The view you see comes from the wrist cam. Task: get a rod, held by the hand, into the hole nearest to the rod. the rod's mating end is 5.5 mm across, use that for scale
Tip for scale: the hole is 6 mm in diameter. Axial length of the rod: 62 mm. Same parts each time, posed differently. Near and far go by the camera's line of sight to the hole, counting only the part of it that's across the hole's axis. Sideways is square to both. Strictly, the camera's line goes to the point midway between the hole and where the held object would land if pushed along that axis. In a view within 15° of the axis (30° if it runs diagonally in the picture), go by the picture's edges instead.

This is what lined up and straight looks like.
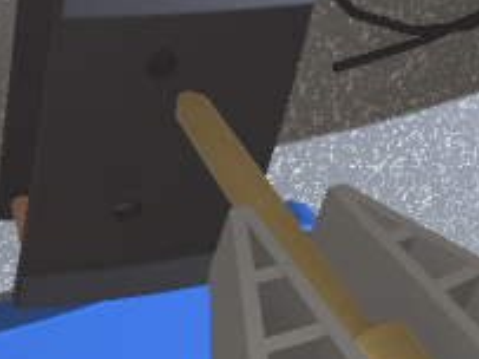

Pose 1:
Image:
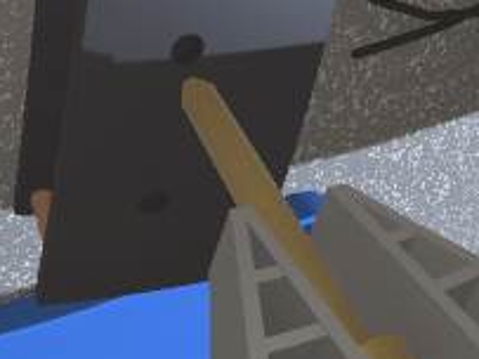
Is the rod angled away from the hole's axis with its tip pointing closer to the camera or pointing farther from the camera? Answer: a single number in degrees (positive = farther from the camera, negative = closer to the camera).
-3
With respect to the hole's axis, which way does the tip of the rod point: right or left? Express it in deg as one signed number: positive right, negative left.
3
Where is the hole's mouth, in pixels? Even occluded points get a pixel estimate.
[187, 49]
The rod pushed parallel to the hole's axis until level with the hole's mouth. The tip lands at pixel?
[170, 56]

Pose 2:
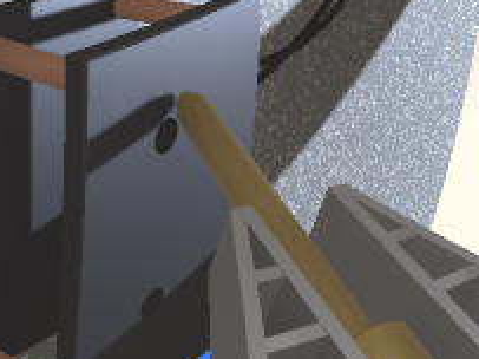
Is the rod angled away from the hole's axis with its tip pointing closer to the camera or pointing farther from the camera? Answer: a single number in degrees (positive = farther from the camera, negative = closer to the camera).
24
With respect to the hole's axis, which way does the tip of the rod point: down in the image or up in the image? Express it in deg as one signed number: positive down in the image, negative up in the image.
-26
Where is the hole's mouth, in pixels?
[166, 135]
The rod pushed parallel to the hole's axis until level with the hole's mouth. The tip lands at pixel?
[179, 96]

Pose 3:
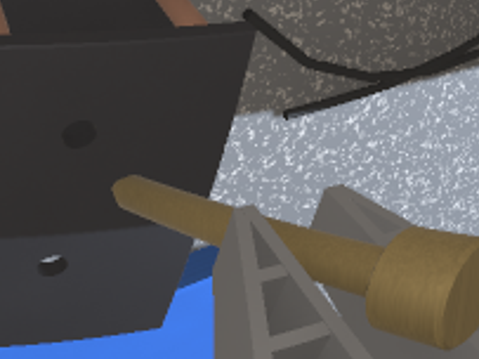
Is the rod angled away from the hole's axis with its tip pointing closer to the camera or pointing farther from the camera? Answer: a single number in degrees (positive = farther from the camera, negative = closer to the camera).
19
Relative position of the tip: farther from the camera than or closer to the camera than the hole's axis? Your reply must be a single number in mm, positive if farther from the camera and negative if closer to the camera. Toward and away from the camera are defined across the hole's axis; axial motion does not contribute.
4
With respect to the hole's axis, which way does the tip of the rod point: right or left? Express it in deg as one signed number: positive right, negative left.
-23
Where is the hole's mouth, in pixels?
[79, 134]
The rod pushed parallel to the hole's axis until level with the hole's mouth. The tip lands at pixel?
[100, 143]
